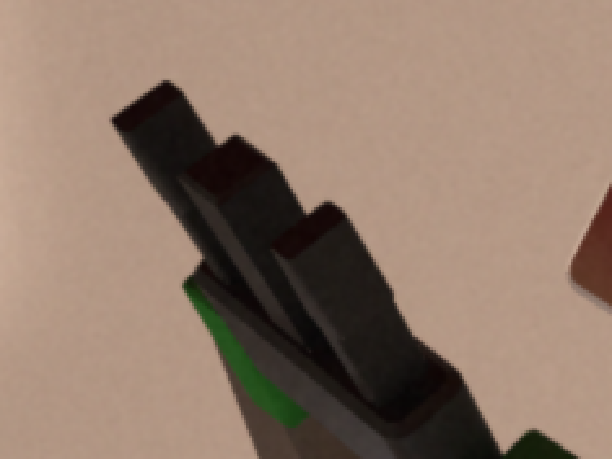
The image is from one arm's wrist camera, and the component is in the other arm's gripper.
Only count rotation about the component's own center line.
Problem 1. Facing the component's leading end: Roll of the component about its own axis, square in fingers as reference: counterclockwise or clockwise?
Clockwise
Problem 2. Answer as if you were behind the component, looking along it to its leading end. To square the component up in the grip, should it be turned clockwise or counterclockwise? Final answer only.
Clockwise
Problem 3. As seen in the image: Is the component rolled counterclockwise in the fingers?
No
